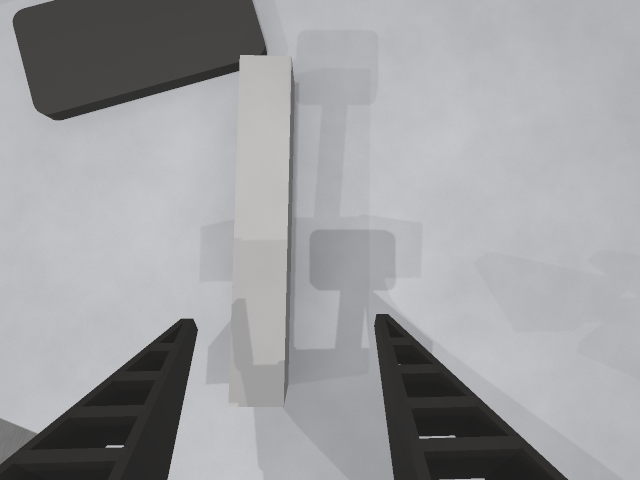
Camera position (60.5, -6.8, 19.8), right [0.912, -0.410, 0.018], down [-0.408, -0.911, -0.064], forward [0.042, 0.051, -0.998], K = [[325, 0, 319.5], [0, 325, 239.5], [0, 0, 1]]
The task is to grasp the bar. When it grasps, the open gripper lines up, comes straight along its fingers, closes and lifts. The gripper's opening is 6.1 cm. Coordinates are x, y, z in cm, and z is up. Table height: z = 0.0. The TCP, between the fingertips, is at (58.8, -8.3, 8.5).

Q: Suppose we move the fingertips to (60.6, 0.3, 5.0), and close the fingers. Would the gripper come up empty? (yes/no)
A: yes

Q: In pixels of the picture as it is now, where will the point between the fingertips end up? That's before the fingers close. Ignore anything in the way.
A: (252, 120)
